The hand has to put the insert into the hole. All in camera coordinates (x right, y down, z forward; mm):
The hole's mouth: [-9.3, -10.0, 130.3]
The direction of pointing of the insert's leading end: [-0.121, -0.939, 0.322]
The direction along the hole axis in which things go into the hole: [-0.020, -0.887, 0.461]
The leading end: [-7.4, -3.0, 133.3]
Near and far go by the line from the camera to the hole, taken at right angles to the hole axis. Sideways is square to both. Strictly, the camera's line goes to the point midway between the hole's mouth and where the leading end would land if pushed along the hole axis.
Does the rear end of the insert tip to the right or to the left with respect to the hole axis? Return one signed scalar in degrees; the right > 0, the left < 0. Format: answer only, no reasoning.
6
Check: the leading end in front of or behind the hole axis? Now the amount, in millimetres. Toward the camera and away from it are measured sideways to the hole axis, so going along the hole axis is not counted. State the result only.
5.7 mm behind
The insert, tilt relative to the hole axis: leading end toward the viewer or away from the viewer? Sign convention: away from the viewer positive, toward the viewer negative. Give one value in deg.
-8
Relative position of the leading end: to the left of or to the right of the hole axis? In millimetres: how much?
2.2 mm right
